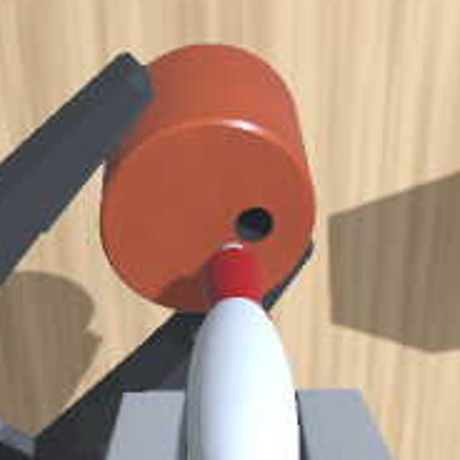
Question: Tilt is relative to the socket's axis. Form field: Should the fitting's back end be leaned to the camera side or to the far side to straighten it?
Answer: The back end should be leaned 16° to the far side.
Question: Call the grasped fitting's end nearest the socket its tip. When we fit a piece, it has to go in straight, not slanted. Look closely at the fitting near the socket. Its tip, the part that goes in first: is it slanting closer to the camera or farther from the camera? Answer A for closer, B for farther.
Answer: B
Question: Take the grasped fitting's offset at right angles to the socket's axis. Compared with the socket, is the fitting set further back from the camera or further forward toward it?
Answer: Further back
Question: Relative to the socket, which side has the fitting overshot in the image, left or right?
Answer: Left
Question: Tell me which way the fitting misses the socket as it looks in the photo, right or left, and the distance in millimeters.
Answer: Left, 4.8 millimeters
